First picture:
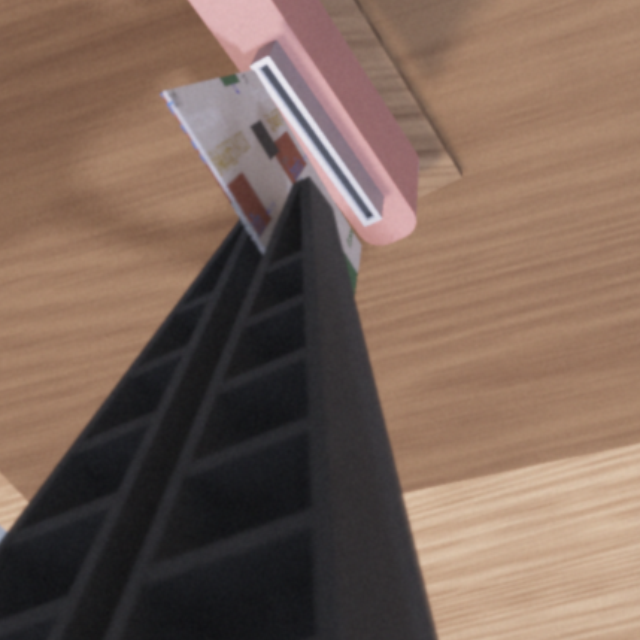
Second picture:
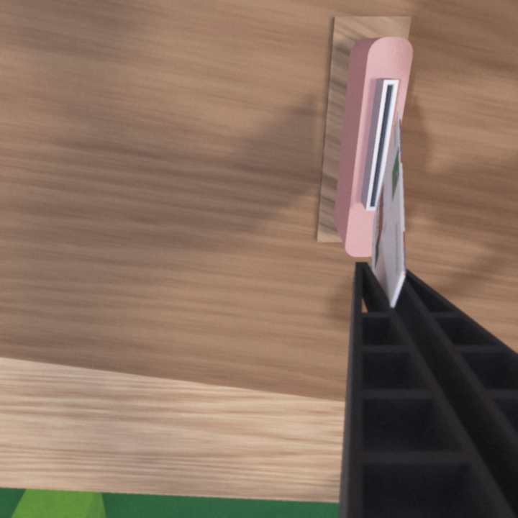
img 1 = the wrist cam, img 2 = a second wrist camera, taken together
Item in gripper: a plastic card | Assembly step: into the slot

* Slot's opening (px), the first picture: (319,147)
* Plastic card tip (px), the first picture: (308,160)
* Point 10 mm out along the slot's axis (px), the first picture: (315,164)
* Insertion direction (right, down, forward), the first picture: [0.00, -0.55, 0.83]
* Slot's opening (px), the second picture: (380,150)
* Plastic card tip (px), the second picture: (385,171)
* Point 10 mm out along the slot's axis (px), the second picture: (387,155)
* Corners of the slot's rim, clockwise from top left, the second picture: (388,85), (393,85), (374,206), (370,206)
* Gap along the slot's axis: 17.4 mm
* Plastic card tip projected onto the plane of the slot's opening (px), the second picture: (374,161)
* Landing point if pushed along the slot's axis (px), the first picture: (316,130)
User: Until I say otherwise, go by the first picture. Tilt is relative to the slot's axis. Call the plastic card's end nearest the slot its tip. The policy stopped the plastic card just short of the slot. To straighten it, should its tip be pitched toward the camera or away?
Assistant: Its tip should be pitched toward the camera.
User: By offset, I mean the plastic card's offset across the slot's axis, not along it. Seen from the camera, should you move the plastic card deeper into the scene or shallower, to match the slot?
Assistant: Deeper
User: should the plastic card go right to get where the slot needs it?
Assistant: yes
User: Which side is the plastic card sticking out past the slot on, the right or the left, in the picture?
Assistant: left
